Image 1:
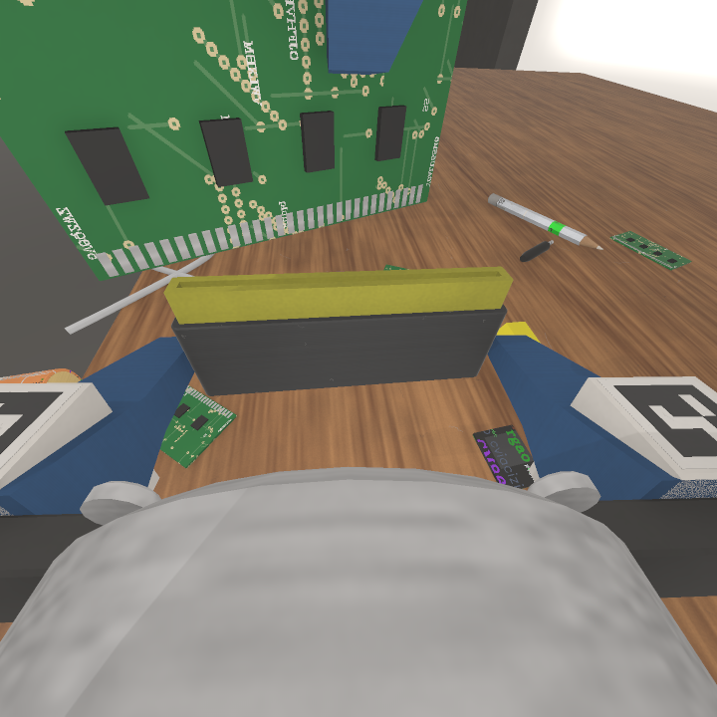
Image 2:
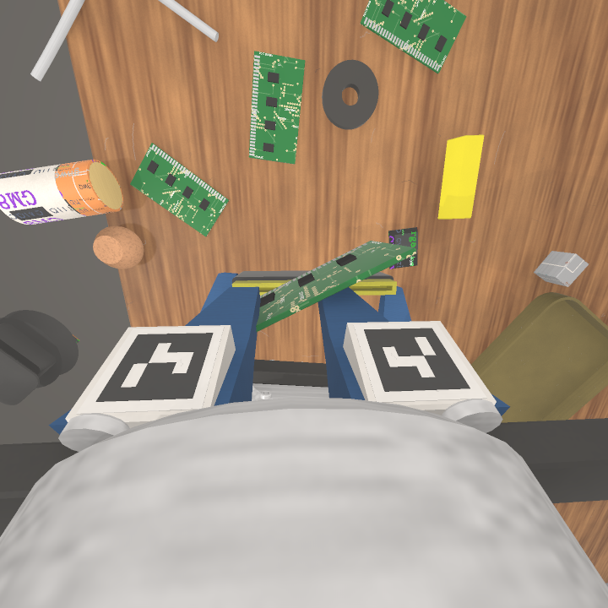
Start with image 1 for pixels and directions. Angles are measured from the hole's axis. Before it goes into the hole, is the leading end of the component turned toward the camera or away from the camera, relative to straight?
away

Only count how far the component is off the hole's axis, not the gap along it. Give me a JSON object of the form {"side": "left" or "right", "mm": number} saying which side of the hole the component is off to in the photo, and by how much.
{"side": "left", "mm": 9}

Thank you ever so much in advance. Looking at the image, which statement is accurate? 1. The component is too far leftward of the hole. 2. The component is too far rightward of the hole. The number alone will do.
1

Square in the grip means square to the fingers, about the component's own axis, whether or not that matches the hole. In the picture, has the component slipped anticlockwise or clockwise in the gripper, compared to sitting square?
anticlockwise

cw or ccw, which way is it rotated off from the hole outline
ccw

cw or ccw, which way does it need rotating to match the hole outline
cw

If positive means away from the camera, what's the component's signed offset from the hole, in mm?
+4 mm

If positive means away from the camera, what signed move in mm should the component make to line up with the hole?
-4 mm

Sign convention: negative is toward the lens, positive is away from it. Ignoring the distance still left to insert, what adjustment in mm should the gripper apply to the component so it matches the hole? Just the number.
-4
